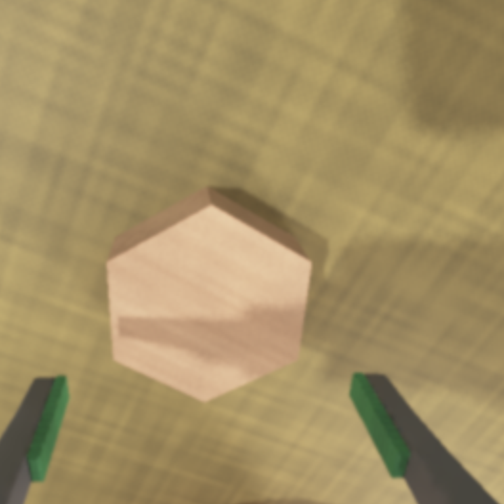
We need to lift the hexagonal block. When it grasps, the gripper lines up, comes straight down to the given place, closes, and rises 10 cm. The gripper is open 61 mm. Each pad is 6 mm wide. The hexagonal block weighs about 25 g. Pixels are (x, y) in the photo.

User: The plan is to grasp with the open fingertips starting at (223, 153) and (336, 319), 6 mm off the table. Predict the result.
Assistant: It slips out as the fingers close.
